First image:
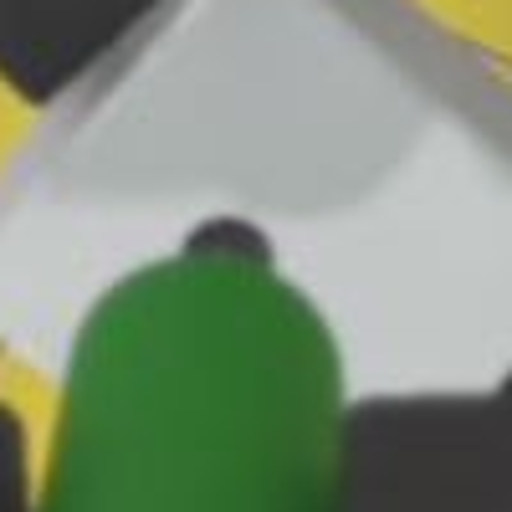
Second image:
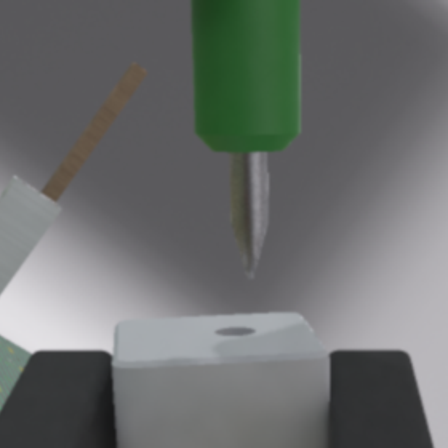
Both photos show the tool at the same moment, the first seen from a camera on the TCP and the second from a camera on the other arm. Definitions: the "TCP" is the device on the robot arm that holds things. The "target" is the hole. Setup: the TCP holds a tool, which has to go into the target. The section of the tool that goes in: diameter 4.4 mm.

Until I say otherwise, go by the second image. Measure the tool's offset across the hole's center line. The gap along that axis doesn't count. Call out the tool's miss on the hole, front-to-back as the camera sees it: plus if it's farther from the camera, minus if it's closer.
-1.9 mm

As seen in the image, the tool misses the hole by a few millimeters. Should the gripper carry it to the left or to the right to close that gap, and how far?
To the left, 2.0 mm

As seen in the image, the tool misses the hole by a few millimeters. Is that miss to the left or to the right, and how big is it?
To the right, 2.0 mm

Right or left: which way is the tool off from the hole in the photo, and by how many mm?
Right, 2.0 mm
